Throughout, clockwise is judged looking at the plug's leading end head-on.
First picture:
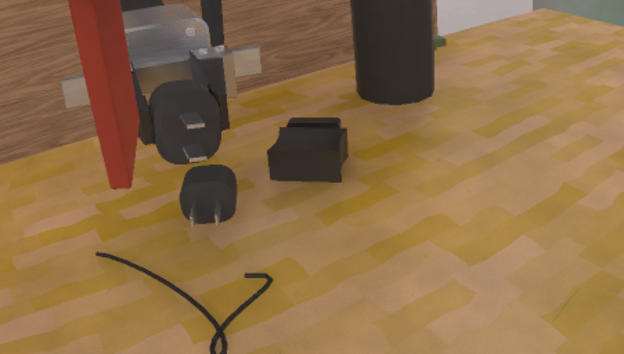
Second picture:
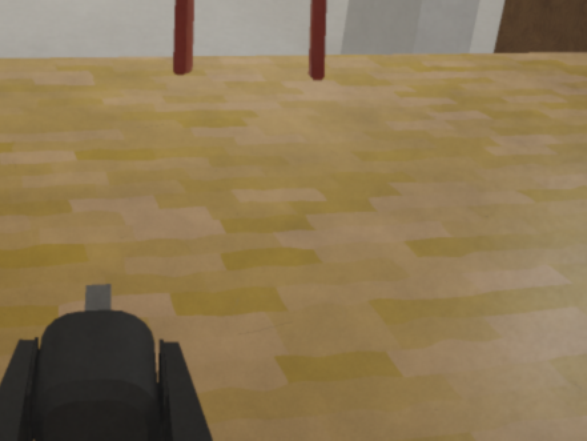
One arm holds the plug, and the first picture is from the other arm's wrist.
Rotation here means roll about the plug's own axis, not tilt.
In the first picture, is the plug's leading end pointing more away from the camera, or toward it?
Toward
